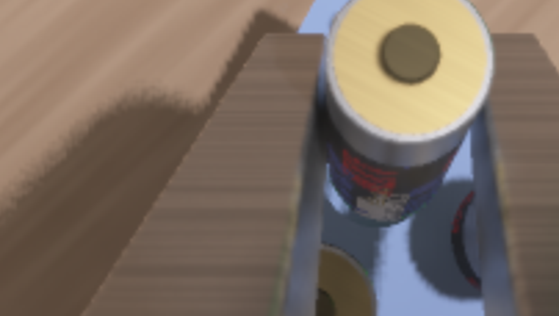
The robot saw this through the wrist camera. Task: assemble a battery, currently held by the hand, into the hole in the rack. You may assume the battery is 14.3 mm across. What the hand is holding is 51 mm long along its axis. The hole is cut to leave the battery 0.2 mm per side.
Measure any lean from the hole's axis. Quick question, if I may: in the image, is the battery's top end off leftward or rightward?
It is off 3° leftward.

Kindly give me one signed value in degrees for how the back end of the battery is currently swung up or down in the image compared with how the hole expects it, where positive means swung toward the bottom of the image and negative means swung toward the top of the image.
-4°

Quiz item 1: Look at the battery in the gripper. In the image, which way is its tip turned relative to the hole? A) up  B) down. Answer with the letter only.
B
